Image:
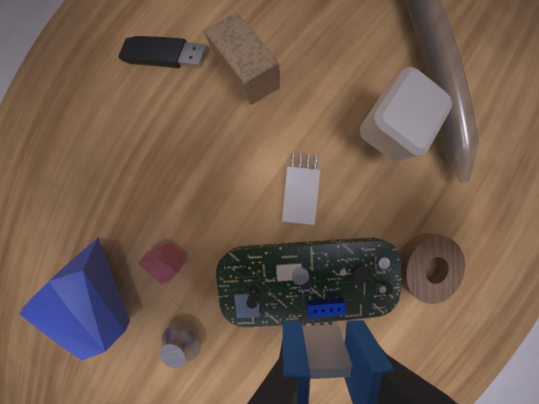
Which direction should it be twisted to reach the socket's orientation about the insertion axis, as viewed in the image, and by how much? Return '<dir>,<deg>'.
counterclockwise,4

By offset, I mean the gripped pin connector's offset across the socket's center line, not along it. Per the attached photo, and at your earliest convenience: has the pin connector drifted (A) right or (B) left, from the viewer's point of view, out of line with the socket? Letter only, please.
B

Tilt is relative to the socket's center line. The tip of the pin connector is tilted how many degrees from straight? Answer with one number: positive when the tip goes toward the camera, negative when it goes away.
+8°
